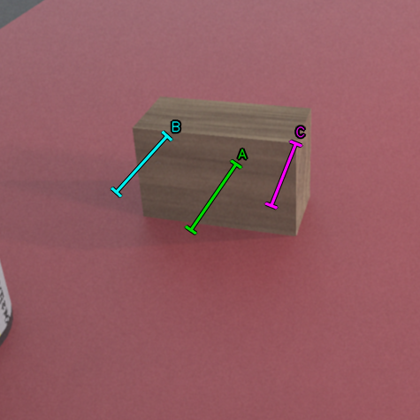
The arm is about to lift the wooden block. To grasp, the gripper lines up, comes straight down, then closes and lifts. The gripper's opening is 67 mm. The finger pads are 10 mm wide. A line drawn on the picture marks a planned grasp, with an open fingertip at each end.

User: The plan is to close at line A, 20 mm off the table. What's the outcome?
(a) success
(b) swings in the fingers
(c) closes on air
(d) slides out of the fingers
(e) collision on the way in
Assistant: e
